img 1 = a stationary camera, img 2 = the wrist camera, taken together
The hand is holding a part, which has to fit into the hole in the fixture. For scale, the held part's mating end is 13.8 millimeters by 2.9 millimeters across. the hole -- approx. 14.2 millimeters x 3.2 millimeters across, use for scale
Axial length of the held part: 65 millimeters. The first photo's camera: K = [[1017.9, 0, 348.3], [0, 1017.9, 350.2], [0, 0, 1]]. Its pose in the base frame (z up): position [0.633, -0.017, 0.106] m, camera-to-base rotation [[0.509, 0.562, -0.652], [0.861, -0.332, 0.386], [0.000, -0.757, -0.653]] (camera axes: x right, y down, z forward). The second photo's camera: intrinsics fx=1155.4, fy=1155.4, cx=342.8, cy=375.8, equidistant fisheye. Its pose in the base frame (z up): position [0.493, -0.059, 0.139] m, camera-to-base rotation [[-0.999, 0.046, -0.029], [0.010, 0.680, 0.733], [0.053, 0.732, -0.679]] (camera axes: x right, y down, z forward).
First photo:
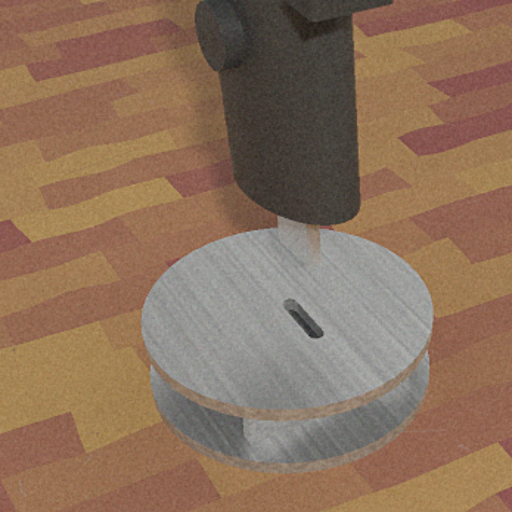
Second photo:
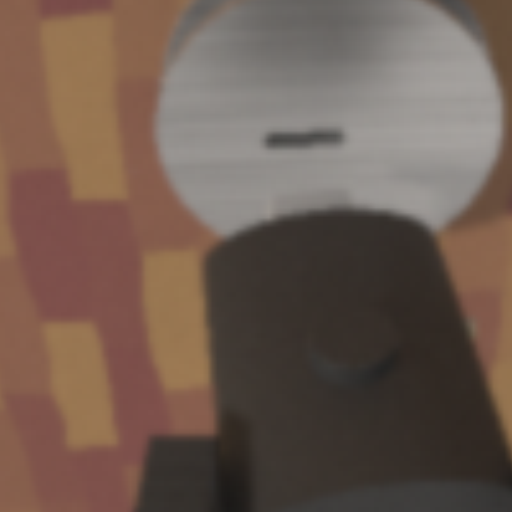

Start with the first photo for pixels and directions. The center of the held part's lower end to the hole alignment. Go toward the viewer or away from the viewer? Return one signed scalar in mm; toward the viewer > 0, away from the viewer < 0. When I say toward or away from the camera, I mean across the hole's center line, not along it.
0.0

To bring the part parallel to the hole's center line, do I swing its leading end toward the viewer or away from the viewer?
Away

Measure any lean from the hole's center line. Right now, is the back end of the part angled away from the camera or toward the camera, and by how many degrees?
Away from the camera, 5 degrees
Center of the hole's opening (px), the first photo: [302, 318]
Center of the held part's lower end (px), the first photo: [300, 251]
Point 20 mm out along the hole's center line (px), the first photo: [299, 235]
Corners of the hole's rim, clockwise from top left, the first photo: [279, 302], [293, 297], [326, 334], [312, 340]
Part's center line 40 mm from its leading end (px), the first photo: [280, 43]
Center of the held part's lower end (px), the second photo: [307, 199]
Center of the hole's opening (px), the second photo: [305, 139]
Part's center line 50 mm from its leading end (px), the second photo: [360, 437]
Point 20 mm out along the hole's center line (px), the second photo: [308, 213]
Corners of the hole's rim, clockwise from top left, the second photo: [263, 133], [346, 130], [346, 145], [264, 149]
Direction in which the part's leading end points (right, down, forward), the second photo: [-0.16, -0.72, 0.67]
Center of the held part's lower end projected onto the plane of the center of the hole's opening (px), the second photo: [305, 140]
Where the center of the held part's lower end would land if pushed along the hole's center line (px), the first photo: [303, 318]

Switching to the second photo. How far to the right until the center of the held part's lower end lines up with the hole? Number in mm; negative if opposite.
0.0

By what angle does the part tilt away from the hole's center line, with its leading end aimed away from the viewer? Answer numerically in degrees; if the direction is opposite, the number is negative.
0
